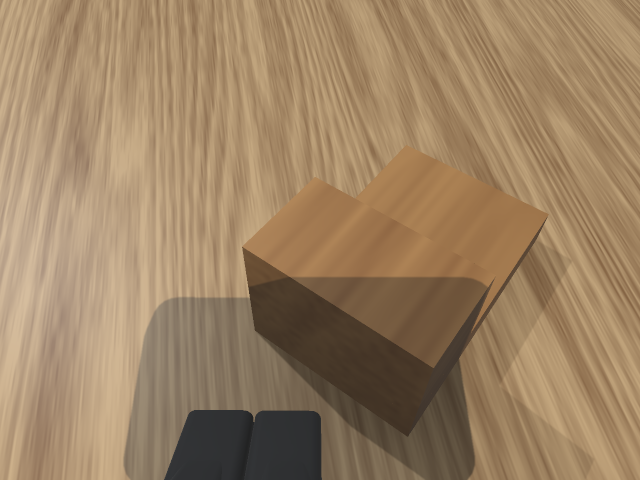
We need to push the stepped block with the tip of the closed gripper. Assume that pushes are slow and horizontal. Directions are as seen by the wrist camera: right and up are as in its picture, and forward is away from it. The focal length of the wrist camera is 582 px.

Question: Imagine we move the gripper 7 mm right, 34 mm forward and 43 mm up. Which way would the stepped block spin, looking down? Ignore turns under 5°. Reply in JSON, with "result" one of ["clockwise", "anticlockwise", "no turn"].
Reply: {"result": "clockwise"}

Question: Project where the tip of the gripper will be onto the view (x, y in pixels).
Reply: [300, 215]

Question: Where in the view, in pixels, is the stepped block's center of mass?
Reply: [390, 278]

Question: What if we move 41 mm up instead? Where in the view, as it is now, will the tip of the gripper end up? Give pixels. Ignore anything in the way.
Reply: [255, 216]
